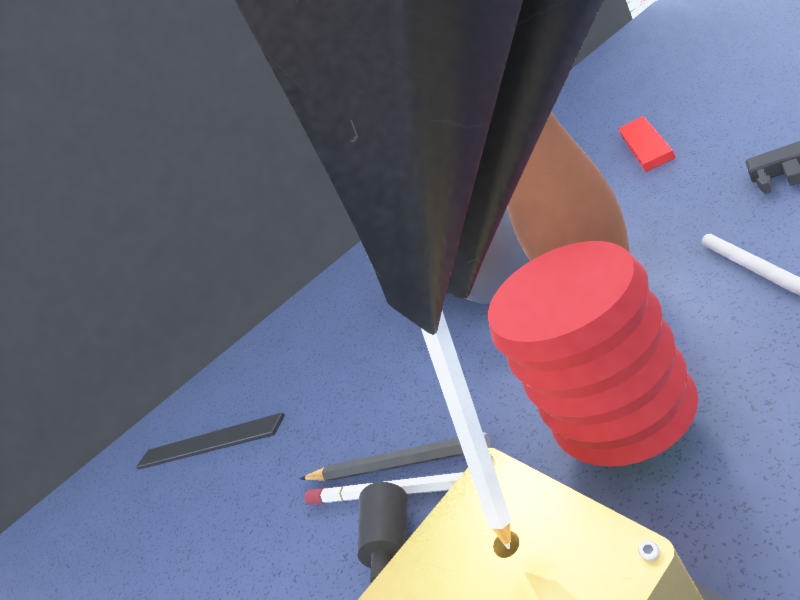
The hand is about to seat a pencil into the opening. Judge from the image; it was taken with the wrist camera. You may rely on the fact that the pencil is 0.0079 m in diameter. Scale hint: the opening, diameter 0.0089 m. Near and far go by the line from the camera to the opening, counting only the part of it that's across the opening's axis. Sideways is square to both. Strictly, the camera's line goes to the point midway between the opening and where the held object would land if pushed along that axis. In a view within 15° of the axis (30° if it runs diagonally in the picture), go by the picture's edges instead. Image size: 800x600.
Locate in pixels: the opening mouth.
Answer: x=506, y=544
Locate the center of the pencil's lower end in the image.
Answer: x=508, y=548
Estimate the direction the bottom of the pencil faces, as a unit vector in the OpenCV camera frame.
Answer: [0.32, 0.92, 0.21]
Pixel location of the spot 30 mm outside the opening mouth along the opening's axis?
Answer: x=459, y=486
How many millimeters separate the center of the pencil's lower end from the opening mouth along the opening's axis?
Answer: 4.8 mm
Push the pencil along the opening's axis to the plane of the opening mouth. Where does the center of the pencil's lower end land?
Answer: x=515, y=556
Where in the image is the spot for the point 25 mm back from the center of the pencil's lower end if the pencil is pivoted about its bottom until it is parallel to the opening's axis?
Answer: x=468, y=498
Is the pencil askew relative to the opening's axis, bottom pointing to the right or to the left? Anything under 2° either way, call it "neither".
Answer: Left
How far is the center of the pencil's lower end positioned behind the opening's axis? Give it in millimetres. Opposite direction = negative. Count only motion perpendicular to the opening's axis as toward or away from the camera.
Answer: -5.6
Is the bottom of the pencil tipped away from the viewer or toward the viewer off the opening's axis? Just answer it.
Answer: Toward
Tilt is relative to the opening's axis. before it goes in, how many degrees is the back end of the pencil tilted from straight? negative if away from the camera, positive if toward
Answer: -10°
